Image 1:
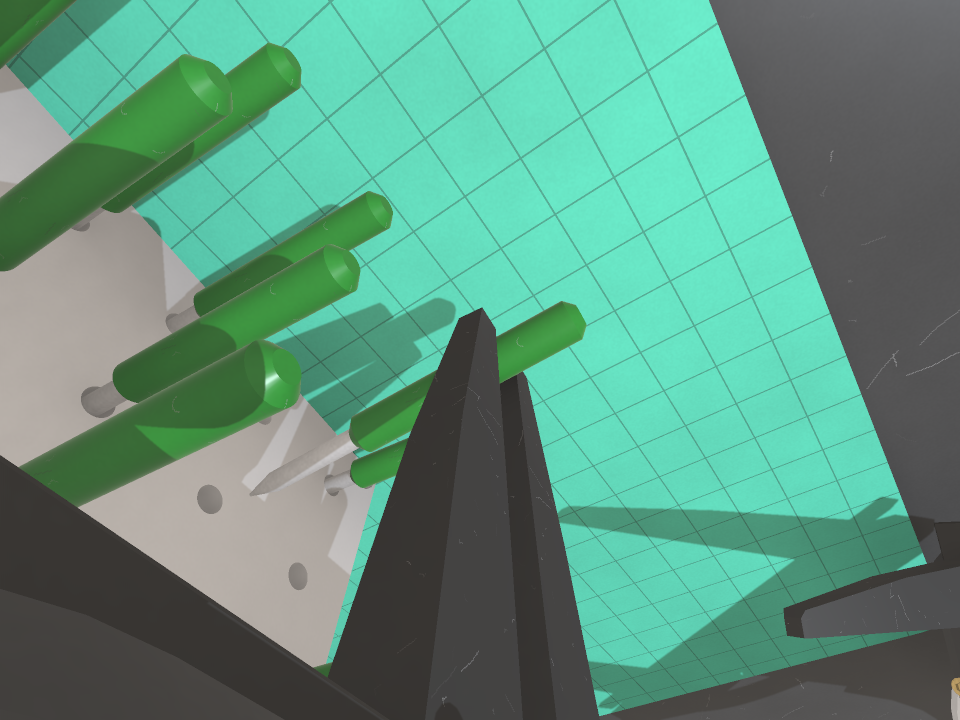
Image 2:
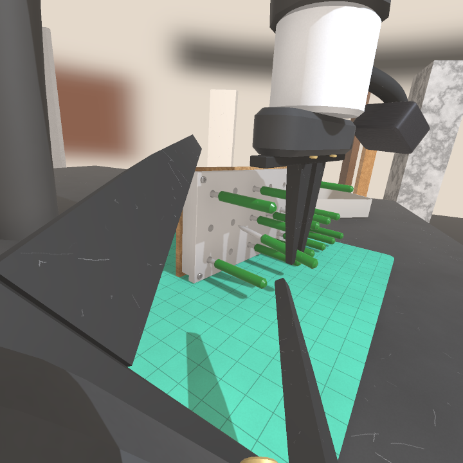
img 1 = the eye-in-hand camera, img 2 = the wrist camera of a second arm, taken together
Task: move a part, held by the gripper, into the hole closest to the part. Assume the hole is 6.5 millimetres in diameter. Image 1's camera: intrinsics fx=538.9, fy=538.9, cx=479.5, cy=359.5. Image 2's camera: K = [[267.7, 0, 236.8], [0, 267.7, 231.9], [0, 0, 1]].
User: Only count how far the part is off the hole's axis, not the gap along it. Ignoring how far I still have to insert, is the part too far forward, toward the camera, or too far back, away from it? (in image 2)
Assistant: It's too far forward.
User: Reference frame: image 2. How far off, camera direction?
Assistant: 2.9 mm too close to the camera.
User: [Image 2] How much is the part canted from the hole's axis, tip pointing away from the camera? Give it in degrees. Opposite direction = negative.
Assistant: -4
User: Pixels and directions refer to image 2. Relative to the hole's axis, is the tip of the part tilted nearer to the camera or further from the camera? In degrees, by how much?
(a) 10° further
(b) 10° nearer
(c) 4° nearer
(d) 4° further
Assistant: c
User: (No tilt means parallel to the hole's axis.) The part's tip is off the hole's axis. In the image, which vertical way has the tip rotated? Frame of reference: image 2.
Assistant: Up
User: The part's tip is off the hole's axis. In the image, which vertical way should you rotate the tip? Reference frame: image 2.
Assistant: Down
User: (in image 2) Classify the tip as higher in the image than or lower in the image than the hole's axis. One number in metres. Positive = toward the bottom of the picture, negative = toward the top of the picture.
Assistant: 0.0014
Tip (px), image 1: [250, 494]
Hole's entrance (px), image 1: [210, 499]
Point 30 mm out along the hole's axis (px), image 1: [317, 452]
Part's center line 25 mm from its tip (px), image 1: [345, 443]
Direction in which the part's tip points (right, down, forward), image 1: [-0.86, 0.47, 0.17]
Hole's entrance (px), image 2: [233, 222]
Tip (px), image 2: [237, 225]
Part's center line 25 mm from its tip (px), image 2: [259, 236]
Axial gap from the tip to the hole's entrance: 0.0087 m
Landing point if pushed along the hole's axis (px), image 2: [230, 223]
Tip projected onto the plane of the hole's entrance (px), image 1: [221, 507]
